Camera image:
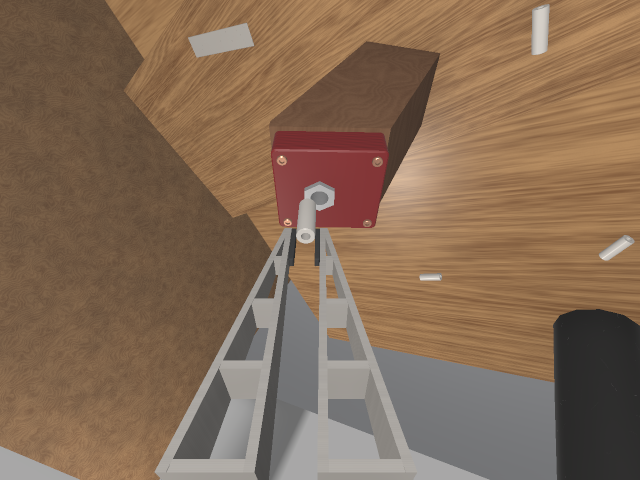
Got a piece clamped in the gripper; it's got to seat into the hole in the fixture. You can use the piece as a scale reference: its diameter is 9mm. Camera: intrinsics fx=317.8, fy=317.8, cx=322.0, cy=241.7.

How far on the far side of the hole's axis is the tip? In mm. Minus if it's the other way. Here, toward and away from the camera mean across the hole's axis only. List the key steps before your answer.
Tip at [307, 205], hole at [319, 198]
Gap along the axis ≈ 7.2 mm
Pushed straight in, it lands at [308, 197]
Its miss has a component of 0.7 px nearer to the camera
Scale that way ≈ 1.4 px/mm
Offset = 0.7 / 1.4 = 0.5 mm
Answer: -0.5
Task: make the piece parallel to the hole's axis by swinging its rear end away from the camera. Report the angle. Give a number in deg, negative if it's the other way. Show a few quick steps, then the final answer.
If it were straight, the piece would be seen about 42° from end-on
It's seen about 33° from end-on
Its rear end leans 42 - 33 = 9° nearer to the camera, so its tip points further from the camera
Answer: 9
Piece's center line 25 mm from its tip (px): [305, 234]
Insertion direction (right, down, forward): [0.01, -0.75, 0.67]
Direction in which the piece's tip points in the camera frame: [0.00, -0.64, 0.77]
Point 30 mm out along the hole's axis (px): [318, 238]
